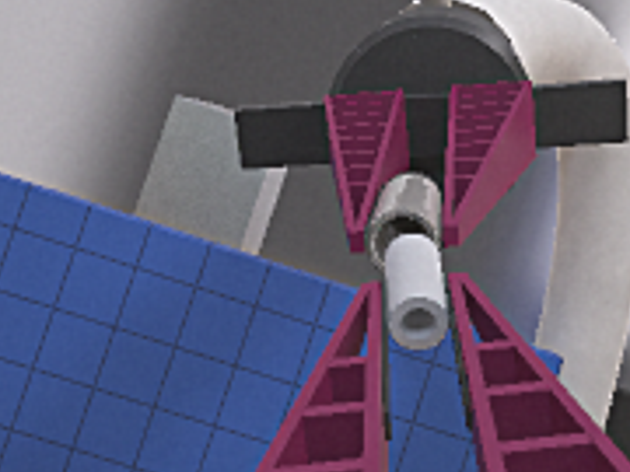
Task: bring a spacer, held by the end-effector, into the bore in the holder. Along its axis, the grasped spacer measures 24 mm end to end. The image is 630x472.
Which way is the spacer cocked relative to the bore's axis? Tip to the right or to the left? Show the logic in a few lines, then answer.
Tip at [412, 258]
20 mm back along its center line: [417, 311]
If it were straight, that would be at [404, 301]
The difference has a component of 15.3 px to the right
At about 6.22 px/mm, that's 15.3 / 6.22 = 2.5 mm
Its tail end leans asin(2.5 / 20) = 7° that way, so its tip points to the left
Answer: left
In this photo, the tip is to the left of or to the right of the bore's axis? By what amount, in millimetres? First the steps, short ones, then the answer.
Tip at [412, 258], bore at [401, 244]
Gap along the axis ≈ 9.5 mm
Pushed straight in, it lands at [415, 241]
Its miss has a component of 12.8 px to the right
Scale that way ≈ 5.16 px/mm
Offset = 12.8 / 5.16 = 2.5 mm
Answer: 2.5 mm right
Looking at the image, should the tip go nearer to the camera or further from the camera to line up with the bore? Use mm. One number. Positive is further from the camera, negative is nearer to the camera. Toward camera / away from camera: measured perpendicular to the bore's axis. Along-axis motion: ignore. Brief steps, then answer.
Tip at [412, 258], bore at [401, 244]
Gap along the axis ≈ 9.5 mm
Pushed straight in, it lands at [415, 241]
Its miss has a component of 5.4 px nearer to the camera
Scale that way ≈ 4.92 px/mm
Offset = 5.4 / 4.92 = 1.1 mm
Answer: 1.1
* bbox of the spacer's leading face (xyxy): [385, 233, 439, 283]
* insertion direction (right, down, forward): [0.04, -0.18, 0.98]
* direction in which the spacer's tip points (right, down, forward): [-0.07, -0.27, 0.96]
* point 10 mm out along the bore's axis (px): [397, 262]
